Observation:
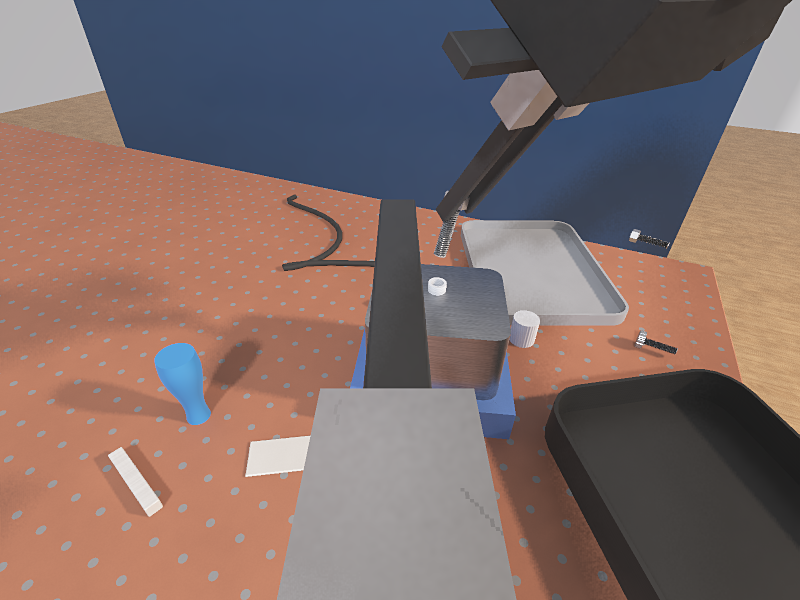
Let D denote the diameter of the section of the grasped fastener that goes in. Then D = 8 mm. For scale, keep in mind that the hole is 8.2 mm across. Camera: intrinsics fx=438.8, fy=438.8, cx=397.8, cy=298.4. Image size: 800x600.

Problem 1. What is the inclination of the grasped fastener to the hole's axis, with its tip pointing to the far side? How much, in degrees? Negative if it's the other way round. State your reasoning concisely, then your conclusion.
If it were straight, the grasped fastener would be seen about 59° from end-on
It's seen about 71° from end-on
Its back end leans 71 - 59 = 12° to the far side, so its tip points to the near side
=> -12
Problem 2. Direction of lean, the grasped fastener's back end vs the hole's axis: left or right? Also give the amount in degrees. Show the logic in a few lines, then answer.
Tip at (439, 255)
20 mm back along its center line: (448, 224)
If it were straight, that would be at (442, 226)
The difference has a component of 6.6 px right
At about 1.7 px/mm, that's 6.6 / 1.7 = 3.9 mm
Its back end leans asin(3.9 / 20) = 11° that way, so its tip points left
=> 11° right
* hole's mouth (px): (437, 282)
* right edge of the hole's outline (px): (443, 283)
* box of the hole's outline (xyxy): [431, 279, 443, 286]
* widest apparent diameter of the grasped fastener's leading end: 12 px
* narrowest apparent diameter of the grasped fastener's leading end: 4 px
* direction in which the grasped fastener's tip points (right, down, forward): [-0.24, 0.87, 0.43]
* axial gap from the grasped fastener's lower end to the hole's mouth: 21.0 mm
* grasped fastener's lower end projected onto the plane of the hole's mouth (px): (437, 283)
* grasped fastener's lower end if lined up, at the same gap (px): (440, 254)
